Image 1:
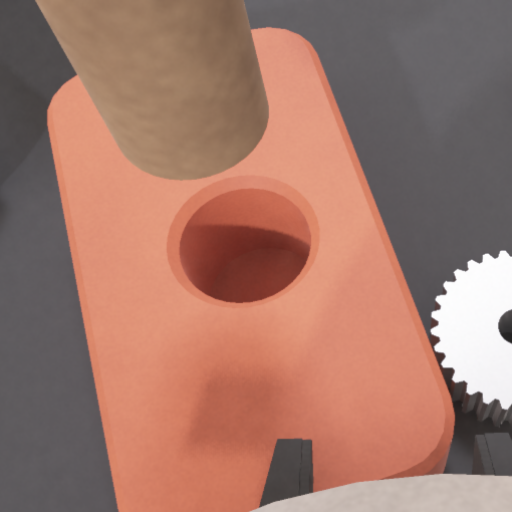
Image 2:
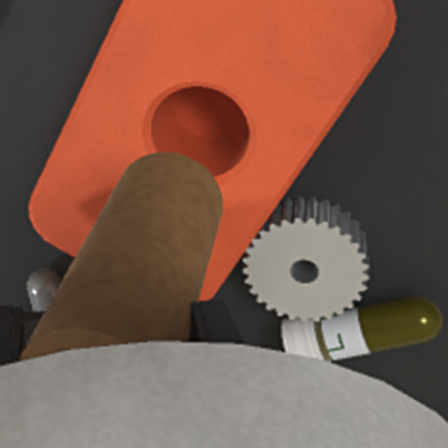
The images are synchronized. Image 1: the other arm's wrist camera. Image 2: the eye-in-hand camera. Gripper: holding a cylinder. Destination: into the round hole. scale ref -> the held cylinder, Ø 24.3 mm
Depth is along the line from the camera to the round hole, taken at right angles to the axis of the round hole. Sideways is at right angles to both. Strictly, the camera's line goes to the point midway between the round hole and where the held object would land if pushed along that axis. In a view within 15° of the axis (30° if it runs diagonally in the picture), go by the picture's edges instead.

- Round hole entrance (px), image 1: [243, 238]
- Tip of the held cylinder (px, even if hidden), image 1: [194, 123]
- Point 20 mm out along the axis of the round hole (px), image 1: [222, 183]
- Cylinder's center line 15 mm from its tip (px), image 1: [168, 56]
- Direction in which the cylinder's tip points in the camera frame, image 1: [-0.01, 0.42, 0.91]
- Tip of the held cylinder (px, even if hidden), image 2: [170, 196]
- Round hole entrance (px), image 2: [198, 136]
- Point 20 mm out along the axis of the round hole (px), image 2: [185, 168]
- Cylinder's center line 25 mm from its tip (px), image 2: [146, 256]
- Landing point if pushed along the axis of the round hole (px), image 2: [196, 133]
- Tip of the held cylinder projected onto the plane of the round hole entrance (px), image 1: [239, 237]
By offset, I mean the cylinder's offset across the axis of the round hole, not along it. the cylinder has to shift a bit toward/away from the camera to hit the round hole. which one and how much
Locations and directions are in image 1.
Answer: toward, 1 mm
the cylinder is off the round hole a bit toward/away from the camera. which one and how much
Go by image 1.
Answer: away, 1 mm
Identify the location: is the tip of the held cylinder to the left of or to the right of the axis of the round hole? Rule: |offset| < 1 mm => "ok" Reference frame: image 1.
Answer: ok
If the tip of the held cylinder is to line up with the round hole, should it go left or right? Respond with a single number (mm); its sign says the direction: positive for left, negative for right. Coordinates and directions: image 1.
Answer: -1
